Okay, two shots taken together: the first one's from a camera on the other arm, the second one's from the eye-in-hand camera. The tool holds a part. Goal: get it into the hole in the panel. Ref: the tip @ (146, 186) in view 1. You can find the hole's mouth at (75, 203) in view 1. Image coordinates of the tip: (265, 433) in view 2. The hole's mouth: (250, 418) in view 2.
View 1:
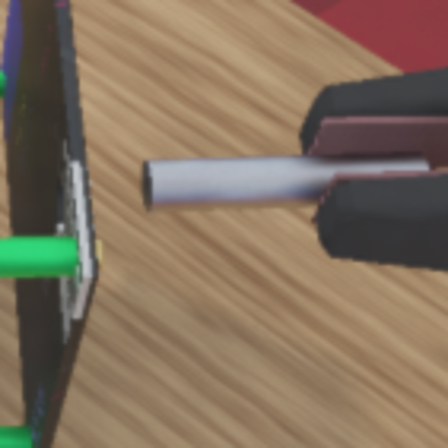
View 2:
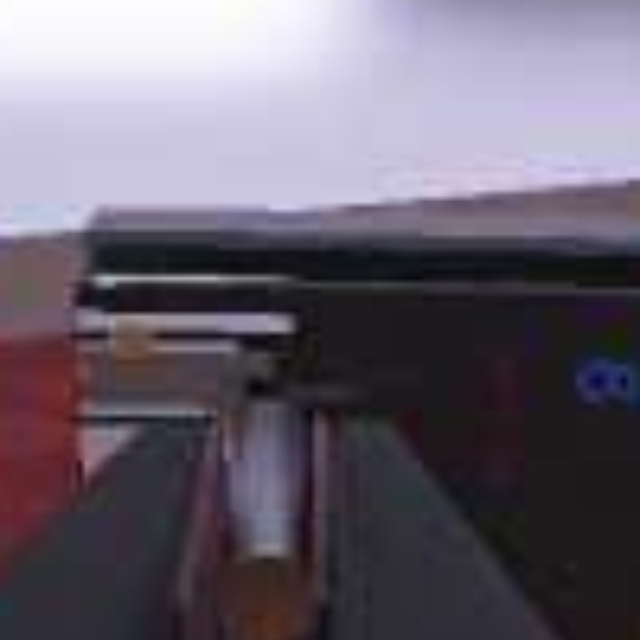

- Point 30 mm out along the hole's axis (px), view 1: (296, 200)
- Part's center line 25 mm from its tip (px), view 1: (328, 180)
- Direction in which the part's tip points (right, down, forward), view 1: [-1.00, 0.02, -0.09]
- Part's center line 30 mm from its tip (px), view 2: (267, 559)
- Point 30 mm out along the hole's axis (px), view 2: (236, 523)
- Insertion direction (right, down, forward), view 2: [0.00, -0.34, 0.94]
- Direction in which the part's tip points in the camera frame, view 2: [-0.03, -0.36, 0.93]
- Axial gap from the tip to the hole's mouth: 10 mm
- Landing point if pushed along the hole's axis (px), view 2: (268, 404)
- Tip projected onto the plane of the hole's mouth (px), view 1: (75, 187)

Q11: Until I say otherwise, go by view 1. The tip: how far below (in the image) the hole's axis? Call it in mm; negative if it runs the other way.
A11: -2

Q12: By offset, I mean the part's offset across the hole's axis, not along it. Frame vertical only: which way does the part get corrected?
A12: Toward the bottom

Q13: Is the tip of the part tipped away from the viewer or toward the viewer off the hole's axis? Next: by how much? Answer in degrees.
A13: Toward, 2°

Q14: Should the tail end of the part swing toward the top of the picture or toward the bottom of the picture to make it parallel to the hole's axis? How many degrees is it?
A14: Down, 1°

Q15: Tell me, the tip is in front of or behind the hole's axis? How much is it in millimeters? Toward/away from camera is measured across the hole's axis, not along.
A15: 0 mm
